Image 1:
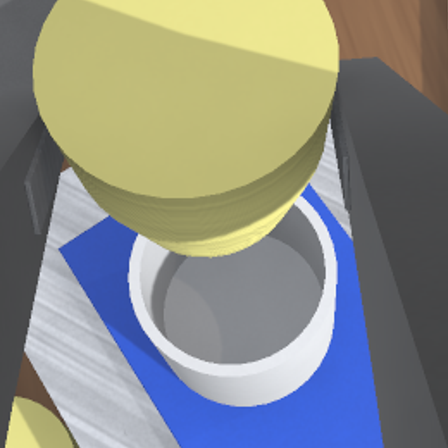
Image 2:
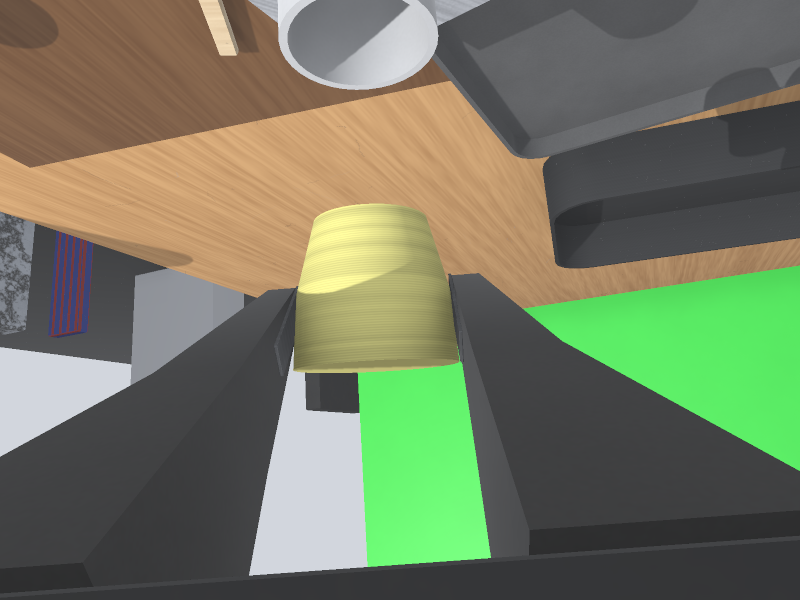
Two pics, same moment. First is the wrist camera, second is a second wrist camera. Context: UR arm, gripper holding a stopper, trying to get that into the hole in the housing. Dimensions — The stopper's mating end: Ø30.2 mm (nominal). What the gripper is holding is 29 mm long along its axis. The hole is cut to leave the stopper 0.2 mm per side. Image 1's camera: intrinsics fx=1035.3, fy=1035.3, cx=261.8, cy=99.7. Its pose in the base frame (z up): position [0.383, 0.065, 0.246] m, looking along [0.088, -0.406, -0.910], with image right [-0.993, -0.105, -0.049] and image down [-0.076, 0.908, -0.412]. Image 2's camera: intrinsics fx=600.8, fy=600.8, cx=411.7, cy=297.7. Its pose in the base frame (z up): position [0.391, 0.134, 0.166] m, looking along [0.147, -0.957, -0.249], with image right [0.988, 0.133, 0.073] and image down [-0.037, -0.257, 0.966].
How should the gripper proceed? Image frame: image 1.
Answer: Swing the stopper's tail end 3.8 deg to the near side, pivoting on its leading end. Shift the stopper 1.8 mm to the near side. Then push it straight in.
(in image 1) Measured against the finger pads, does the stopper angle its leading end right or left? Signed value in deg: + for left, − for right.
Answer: 1.1
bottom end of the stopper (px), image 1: (207, 173)
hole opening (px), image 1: (232, 270)
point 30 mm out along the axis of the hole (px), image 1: (215, 213)
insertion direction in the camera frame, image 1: [0.05, 0.41, 0.91]
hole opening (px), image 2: (359, 43)
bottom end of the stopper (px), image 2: (370, 222)
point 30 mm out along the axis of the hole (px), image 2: (366, 169)
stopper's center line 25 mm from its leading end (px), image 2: (376, 345)
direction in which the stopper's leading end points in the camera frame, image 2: [-0.06, -0.98, 0.18]
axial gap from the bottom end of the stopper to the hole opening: 40.9 mm
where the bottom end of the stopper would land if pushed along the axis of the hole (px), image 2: (360, 48)
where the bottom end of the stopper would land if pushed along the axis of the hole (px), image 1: (231, 259)
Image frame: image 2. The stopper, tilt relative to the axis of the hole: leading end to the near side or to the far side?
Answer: near side
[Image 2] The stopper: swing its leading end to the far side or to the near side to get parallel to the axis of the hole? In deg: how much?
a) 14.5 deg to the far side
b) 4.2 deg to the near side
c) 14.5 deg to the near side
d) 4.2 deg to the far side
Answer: d
